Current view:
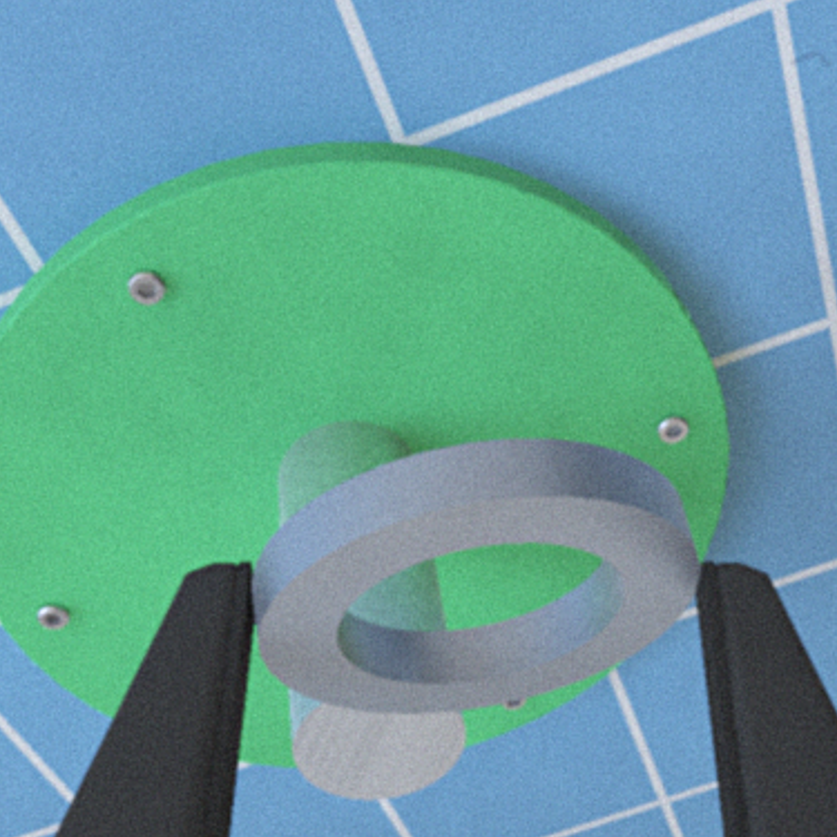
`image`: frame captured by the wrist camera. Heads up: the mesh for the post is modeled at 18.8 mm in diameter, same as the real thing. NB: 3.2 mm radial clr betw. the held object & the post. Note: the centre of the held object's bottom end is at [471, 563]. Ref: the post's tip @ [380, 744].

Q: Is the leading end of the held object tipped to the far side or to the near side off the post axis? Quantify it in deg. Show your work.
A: Leading end at [471, 563]
10 mm back along its center line: [491, 665]
If it were straight, that would be at [488, 643]
The difference has a component of 26.4 px to the far side
At about 8.27 px/mm, that's 26.4 / 8.27 = 3.2 mm
Its tail end leans asin(3.2 / 10) = 19° that way, so its leading end points to the near side
Final answer: 19 degrees to the near side
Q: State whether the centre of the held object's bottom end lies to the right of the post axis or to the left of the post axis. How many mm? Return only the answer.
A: 11.5 mm right
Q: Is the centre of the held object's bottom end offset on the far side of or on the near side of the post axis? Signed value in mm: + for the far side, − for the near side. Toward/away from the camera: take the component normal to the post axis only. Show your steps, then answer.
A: Leading end at [471, 563], post at [380, 744]
Gap along the axis ≈ 8.2 mm
Pushed straight on, it lands at [458, 505]
Its miss has a component of 222.3 px to the near side
Scale that way ≈ 7.04 px/mm
Offset = 222.3 / 7.04 = 31.6 mm
Final answer: -31.6
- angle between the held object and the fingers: 12 degrees
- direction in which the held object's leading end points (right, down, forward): [-0.17, -0.85, 0.49]
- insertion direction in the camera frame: [-0.14, -0.65, 0.74]
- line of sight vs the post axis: 49 degrees
